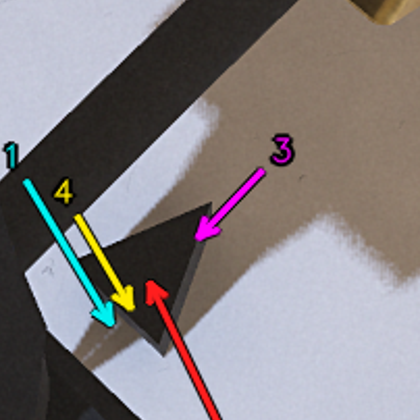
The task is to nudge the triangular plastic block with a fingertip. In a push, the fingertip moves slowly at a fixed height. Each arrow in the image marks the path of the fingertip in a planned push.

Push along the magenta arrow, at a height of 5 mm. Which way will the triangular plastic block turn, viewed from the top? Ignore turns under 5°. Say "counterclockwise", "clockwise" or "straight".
straight
